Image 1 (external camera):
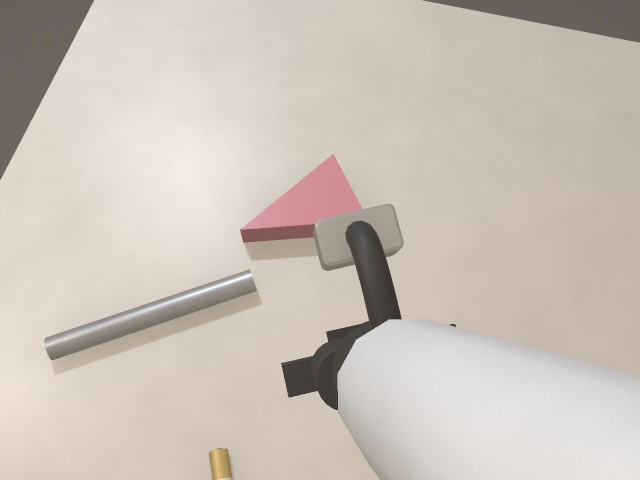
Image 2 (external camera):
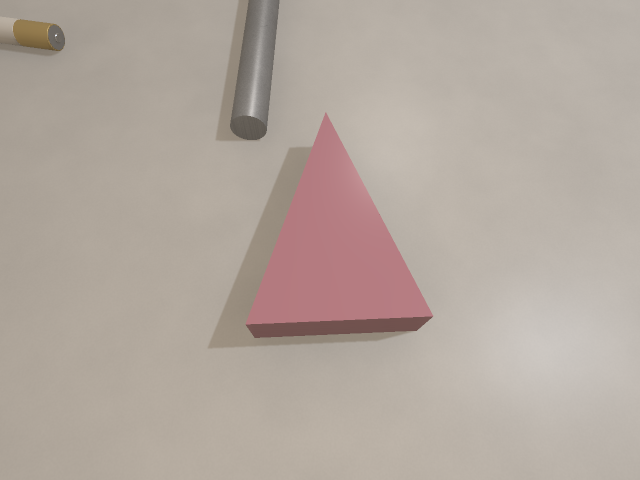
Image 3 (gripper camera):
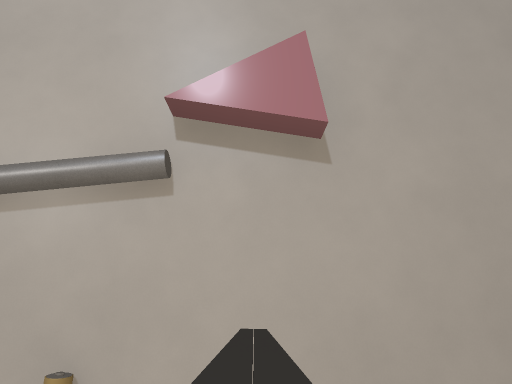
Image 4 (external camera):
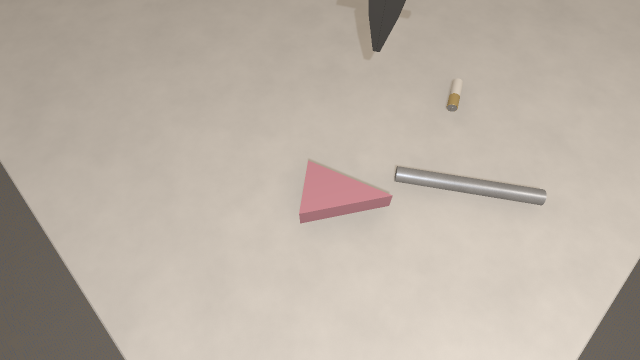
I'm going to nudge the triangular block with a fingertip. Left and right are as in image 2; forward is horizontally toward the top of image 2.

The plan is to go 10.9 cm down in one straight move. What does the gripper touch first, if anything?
The table
